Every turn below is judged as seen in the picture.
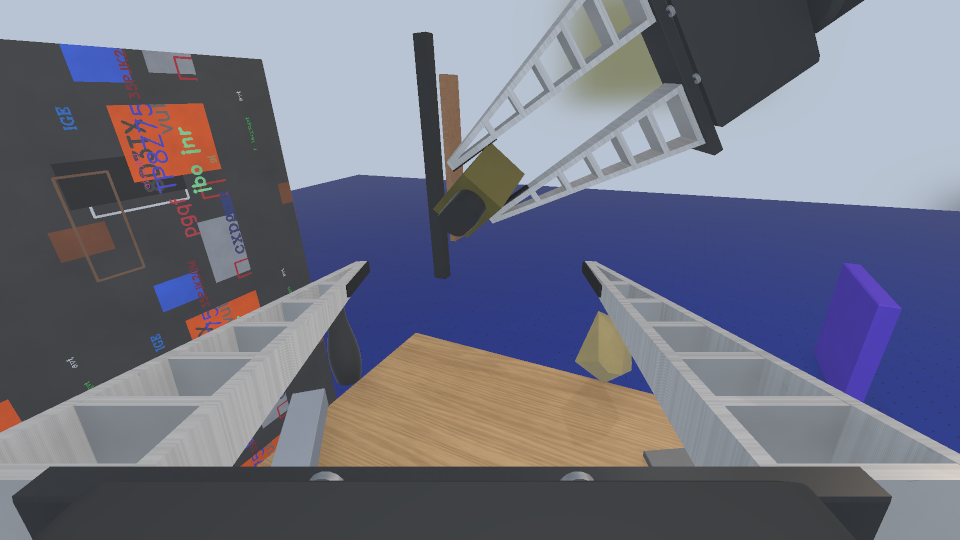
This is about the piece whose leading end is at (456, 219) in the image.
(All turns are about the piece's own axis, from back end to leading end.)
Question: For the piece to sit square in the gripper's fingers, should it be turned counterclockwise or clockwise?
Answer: clockwise
